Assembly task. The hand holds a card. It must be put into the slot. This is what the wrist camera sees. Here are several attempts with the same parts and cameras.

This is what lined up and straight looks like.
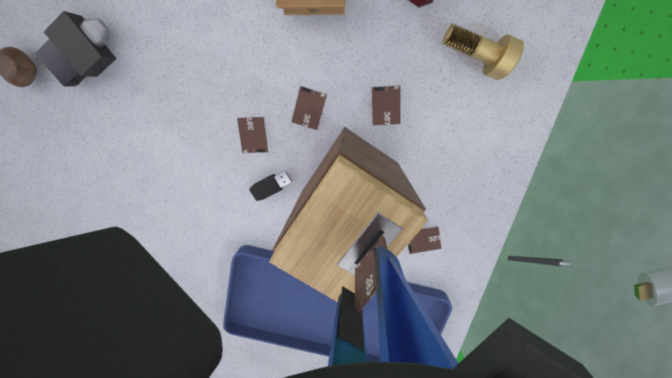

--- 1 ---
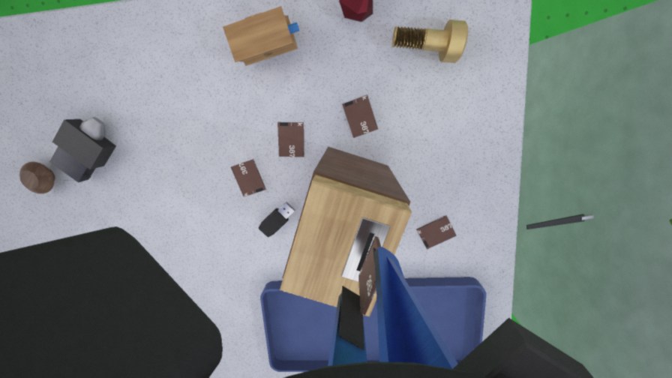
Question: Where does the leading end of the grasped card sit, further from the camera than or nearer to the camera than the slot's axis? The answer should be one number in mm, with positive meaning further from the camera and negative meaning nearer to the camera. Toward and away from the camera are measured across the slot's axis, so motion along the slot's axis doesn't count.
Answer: -2.9

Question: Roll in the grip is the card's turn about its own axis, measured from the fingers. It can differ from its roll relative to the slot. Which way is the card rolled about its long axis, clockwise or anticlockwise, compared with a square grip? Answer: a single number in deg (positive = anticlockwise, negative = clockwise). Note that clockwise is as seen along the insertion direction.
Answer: +14

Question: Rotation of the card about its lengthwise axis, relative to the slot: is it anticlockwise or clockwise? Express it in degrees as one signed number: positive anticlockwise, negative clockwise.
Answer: -2

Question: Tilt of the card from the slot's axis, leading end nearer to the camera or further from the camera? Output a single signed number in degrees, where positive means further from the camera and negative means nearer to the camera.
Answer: +2

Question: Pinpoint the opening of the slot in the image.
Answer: x=365, y=252

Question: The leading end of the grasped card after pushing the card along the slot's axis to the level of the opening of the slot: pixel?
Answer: x=367, y=247

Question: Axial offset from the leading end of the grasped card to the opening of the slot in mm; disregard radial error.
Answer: 10.5 mm

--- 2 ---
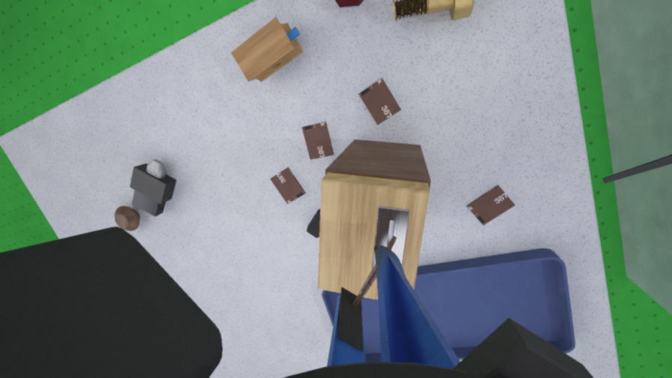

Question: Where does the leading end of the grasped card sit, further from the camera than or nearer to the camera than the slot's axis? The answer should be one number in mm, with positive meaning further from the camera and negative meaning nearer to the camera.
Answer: +1.9

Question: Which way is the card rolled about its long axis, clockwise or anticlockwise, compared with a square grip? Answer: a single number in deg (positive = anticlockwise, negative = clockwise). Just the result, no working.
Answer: +7

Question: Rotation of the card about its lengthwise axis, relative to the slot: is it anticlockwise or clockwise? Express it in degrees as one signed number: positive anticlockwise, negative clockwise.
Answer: -22

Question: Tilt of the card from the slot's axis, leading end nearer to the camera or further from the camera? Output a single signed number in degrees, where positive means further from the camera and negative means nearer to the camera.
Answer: -1

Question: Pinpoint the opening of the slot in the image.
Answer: x=390, y=241

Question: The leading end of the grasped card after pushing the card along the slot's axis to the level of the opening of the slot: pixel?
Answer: x=385, y=243

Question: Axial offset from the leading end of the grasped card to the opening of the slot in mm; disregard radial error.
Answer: 10.5 mm

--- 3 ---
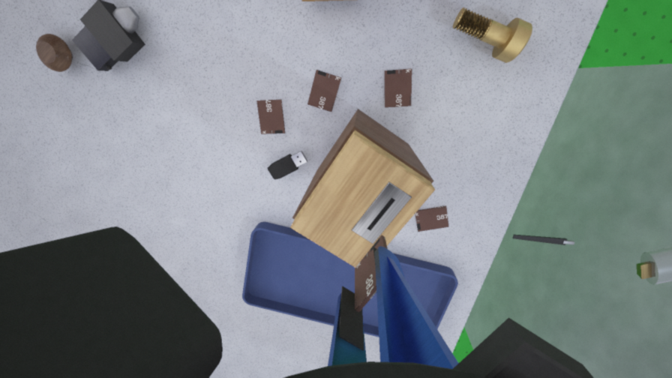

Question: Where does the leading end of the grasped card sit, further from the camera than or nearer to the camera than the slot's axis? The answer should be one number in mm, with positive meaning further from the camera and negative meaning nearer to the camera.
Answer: +8.6

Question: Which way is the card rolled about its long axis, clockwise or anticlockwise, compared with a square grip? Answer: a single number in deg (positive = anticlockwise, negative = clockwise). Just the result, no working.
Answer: 0

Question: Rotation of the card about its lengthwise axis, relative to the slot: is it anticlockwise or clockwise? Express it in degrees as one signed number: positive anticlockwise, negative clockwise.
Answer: 0

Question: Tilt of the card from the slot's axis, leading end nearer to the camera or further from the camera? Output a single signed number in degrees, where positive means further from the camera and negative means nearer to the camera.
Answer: +2

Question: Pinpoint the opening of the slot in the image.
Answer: x=380, y=214

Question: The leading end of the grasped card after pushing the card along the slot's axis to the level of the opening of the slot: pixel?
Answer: x=368, y=228

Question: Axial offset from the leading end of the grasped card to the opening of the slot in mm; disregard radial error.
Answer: 27.0 mm

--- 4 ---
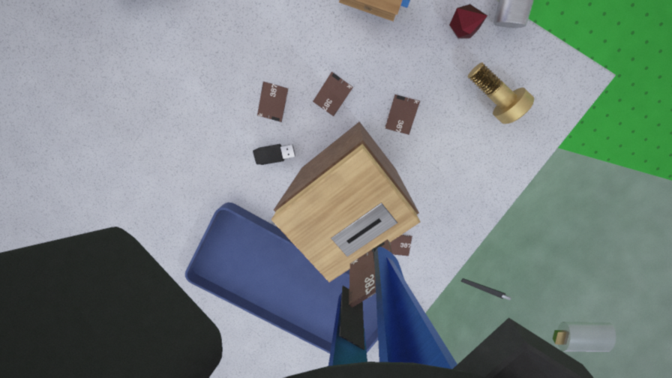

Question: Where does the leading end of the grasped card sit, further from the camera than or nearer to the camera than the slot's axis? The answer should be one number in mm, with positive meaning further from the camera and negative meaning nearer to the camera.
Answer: 0.0

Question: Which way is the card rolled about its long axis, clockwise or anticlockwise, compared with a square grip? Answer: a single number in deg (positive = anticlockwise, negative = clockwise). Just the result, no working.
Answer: -18

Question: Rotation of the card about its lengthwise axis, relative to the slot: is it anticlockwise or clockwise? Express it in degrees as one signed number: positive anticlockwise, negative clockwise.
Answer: -1

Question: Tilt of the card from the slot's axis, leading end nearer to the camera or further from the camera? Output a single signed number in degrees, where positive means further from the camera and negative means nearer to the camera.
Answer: 0

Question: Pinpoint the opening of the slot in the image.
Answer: x=363, y=231

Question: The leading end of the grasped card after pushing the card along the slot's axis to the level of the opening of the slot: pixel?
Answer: x=367, y=230

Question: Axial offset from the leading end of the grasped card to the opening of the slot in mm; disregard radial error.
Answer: 25.2 mm

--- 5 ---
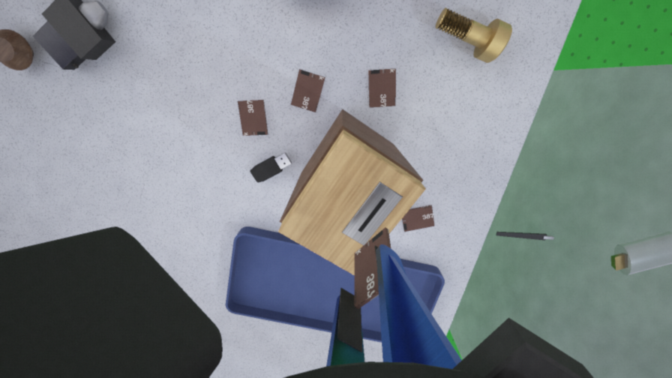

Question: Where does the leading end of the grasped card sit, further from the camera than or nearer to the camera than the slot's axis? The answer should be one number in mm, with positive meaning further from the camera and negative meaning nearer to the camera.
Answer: +3.2

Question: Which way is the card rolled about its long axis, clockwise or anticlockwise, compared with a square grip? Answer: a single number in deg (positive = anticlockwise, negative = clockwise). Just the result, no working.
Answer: -3

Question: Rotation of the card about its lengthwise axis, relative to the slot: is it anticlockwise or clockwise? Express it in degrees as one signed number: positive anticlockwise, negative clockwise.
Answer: -4

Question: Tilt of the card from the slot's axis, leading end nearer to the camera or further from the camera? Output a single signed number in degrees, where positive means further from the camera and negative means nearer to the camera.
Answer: -15

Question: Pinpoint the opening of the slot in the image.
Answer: x=371, y=215

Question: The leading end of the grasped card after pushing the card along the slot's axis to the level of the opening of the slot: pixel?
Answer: x=367, y=221

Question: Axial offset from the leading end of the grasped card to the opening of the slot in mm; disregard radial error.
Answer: 22.9 mm

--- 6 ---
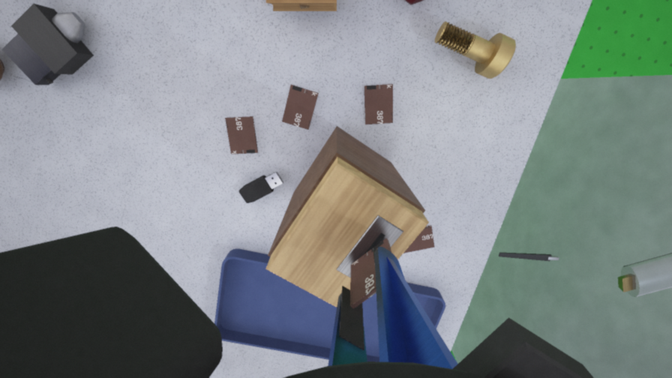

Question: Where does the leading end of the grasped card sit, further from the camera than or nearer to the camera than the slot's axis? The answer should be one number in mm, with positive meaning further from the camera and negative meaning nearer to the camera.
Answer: 0.0

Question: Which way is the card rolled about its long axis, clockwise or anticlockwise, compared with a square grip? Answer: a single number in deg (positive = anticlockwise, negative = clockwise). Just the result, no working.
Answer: -14

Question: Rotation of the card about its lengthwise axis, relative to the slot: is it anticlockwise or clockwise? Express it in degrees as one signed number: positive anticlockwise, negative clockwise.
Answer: -14

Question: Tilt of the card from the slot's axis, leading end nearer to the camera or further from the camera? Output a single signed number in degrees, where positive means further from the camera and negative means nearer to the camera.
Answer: +1

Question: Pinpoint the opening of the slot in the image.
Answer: x=369, y=251

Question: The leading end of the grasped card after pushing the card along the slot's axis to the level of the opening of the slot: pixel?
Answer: x=369, y=251

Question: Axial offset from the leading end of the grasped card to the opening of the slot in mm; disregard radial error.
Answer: 1.2 mm

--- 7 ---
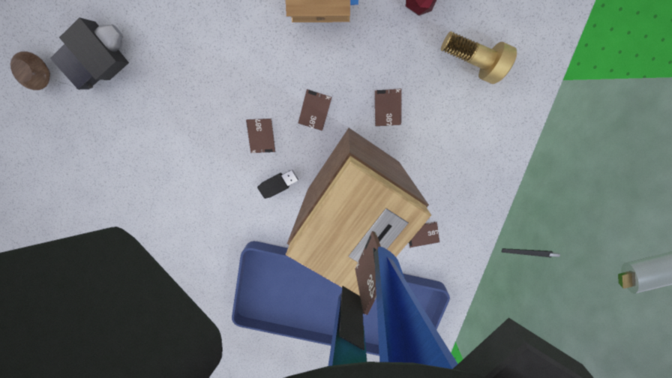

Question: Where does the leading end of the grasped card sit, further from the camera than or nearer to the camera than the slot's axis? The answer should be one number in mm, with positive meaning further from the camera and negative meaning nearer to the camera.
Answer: -6.6

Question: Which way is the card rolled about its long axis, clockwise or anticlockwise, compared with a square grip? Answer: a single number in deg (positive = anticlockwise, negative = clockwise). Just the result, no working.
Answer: +14

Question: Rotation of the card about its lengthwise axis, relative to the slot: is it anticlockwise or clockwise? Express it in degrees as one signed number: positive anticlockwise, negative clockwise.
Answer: +14

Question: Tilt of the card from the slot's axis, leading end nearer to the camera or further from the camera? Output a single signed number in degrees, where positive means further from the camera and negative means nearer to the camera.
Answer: -3

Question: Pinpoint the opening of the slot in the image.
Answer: x=377, y=240

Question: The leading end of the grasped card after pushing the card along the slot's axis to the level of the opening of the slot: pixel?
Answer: x=363, y=232

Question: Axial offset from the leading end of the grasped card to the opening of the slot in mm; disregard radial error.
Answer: 20.2 mm
